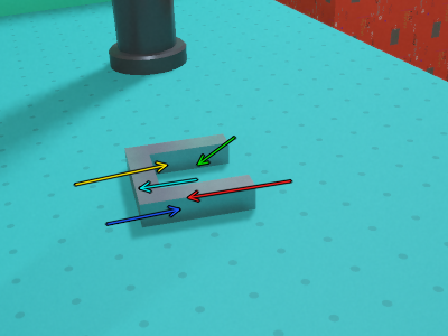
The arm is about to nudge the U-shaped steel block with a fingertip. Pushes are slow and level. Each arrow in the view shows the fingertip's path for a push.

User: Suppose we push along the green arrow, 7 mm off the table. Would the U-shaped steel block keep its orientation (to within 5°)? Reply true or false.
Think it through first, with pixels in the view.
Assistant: The push goes from (234, 137) to (198, 164).
In the view, it goes mostly left.
The center of mass is at (175, 178).
The push's line passes through the center of mass.
Pushing left, through the center of mass, slides it with almost no turn.
Answer: true
